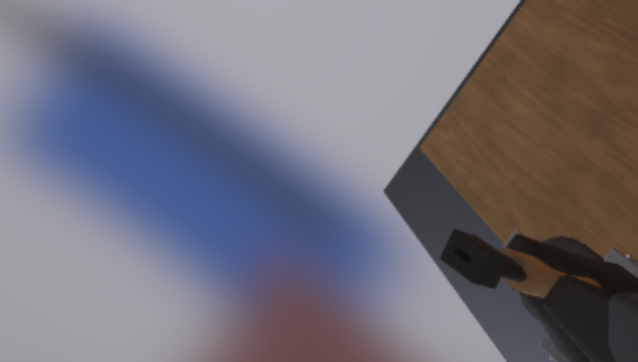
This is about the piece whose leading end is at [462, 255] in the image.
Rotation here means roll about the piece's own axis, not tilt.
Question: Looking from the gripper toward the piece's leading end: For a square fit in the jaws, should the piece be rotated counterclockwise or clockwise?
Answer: Counterclockwise
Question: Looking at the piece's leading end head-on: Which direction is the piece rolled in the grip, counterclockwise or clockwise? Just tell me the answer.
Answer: Counterclockwise
